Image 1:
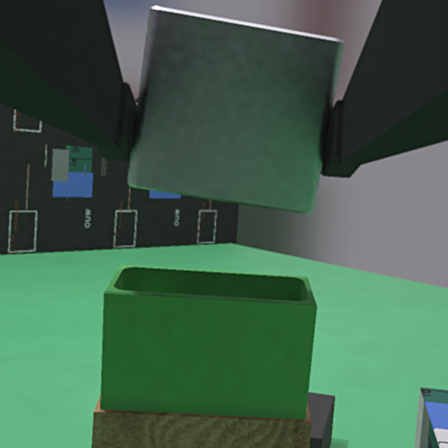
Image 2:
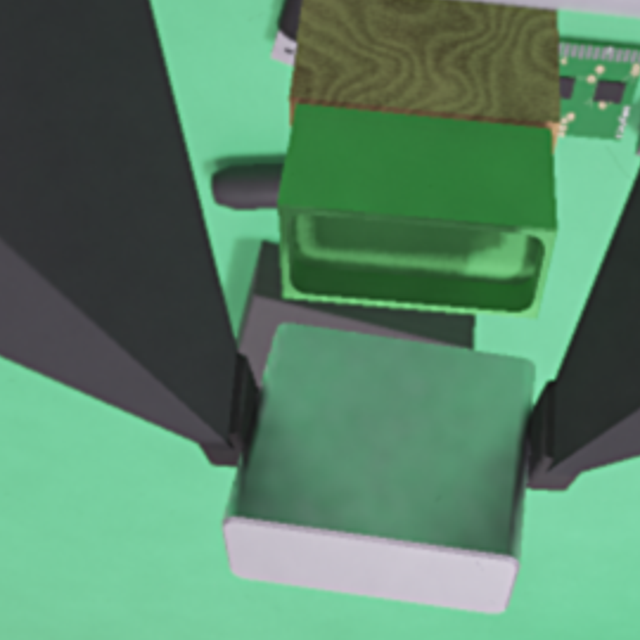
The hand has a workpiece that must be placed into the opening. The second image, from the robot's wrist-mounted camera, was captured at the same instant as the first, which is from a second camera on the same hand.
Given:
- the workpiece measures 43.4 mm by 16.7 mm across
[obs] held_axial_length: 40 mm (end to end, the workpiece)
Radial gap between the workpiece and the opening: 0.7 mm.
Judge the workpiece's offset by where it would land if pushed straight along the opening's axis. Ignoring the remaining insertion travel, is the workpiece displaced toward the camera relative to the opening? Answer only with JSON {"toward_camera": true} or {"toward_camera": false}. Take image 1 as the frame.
{"toward_camera": false}
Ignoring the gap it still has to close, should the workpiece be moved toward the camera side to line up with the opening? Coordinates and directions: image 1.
Yes
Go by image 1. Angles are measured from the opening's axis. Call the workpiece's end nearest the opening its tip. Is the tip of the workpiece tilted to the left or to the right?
The tip is tilted to the left.
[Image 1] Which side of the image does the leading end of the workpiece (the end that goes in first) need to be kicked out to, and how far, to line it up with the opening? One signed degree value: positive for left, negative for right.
-5°
